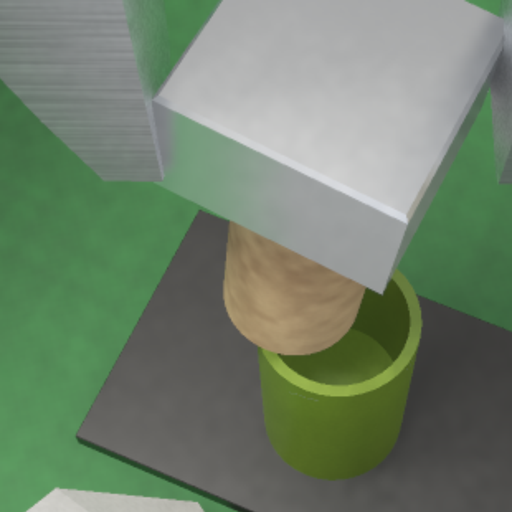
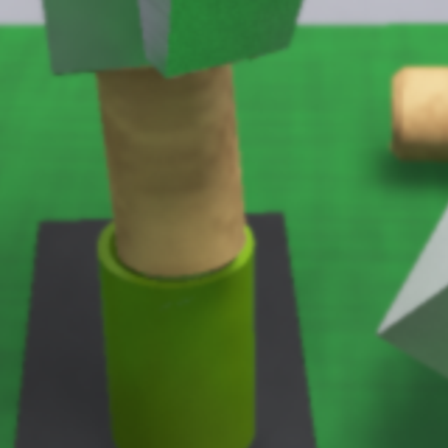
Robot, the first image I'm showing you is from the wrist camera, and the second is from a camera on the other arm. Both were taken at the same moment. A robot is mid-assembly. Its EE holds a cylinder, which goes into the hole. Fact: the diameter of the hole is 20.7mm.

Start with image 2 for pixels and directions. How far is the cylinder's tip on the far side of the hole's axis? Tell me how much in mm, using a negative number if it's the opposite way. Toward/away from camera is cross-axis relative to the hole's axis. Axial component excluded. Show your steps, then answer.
Image 2: lower end at (182, 255), hole at (175, 243)
Image 1: lower end at (290, 300), hole at (338, 319)
Let g be the gap along the axis, d the offset away from image 2's camera, and s the offset to the right in image 2
s ≈ 1.1 mm
In image 2 it looks -1.9 mm out along the axis: 0.83 g + 0.55 d = -1.9
In image 1 it looks -7.0 mm across the axis (right is positive): 0.94 d - 0.35 s = -7.0
Solving: g = 2.4 mm, d = -7.0 mm
Answer: -7.0

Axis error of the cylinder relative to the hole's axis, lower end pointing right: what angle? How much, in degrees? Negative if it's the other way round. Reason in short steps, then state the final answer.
Lower end at (182, 255)
20 mm back along its center line: (169, 133)
If it were straight, that would be at (178, 139)
The difference has a component of 8.0 px left
At about 6.98 px/mm, that's 8.0 / 6.98 = 1.1 mm
Its tail end leans asin(1.1 / 20) = 3° that way, so its lower end points right
Answer: 3

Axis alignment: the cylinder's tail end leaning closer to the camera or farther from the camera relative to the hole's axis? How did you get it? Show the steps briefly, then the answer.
If it were straight, the cylinder would be seen about 56° from end-on
It's seen about 62° from end-on
Its tail end leans 62 - 56 = 6° farther from the camera, so its lower end points closer to the camera
Answer: Farther
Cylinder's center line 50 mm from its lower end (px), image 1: (340, 60)
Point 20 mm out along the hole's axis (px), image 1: (342, 247)
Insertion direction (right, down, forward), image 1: [0.01, 0.32, 0.95]
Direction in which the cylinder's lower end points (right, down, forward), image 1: [-0.11, 0.33, 0.94]
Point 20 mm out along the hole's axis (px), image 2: (170, 130)
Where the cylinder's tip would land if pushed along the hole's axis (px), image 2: (183, 268)
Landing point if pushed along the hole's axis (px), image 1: (290, 308)
